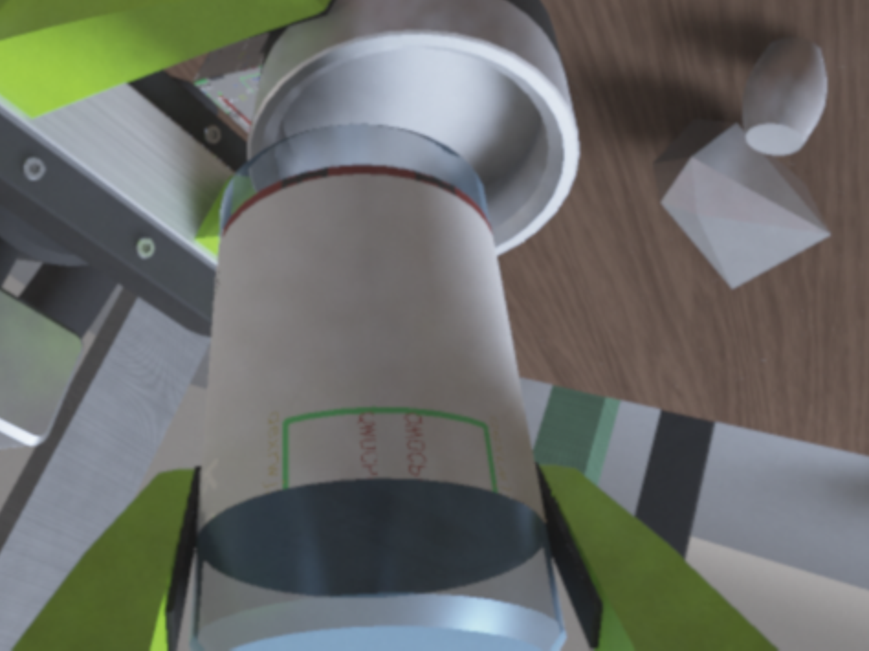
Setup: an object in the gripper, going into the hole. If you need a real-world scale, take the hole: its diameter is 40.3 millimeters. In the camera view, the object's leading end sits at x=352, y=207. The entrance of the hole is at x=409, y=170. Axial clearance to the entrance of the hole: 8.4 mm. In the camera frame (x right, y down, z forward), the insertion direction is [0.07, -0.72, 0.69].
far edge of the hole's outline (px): x=405, y=259
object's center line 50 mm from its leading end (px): x=372, y=576
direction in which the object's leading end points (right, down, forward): [-0.01, -0.77, 0.64]
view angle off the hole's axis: 43.3°
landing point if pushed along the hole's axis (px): x=354, y=166
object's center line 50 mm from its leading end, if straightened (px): x=334, y=563
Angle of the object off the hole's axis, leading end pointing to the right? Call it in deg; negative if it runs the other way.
-4.4
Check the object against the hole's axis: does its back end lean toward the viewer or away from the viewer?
away
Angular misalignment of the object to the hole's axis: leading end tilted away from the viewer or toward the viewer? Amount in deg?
toward, 4.3°
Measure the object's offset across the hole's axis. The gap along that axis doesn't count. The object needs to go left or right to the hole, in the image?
Right
